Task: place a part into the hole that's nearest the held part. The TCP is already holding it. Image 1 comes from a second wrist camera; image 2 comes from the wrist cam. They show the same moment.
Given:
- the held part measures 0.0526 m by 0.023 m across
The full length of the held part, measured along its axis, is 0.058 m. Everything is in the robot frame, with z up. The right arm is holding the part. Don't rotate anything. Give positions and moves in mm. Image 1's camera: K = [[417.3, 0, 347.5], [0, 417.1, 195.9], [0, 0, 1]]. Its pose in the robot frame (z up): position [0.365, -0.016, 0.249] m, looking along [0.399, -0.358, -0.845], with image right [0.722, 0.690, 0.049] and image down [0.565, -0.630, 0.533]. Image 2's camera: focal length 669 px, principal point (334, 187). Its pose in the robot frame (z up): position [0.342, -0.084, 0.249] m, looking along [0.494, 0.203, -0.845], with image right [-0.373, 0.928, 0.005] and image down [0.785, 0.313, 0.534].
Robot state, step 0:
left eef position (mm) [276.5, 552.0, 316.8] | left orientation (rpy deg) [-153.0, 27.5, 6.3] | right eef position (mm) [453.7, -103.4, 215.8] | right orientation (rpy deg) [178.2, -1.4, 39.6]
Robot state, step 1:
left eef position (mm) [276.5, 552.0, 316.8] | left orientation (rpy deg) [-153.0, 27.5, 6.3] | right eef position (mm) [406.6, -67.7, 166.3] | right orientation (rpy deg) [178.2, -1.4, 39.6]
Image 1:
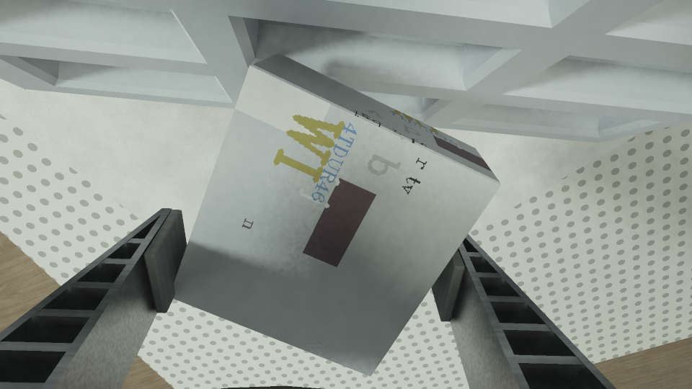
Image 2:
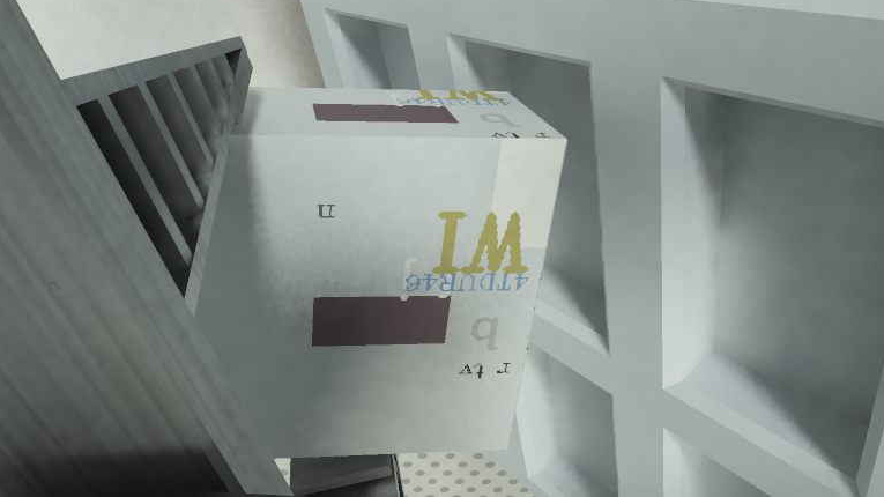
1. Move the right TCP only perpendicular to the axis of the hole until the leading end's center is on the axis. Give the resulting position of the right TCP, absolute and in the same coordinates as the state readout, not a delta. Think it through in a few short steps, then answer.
Now at [406.6, -67.7, 166.3]
Move by [0.8, -4.8, -6.3]
x: 406.6 + 0.8 = 407.4
y: -67.7 - 4.8 = -72.5
z: 166.3 - 6.3 = 160.0
=> [407.4, -72.5, 160.0]

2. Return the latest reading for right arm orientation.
[178.2, -1.4, 39.6]

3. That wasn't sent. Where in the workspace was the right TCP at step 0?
[453.7, -103.4, 215.8]
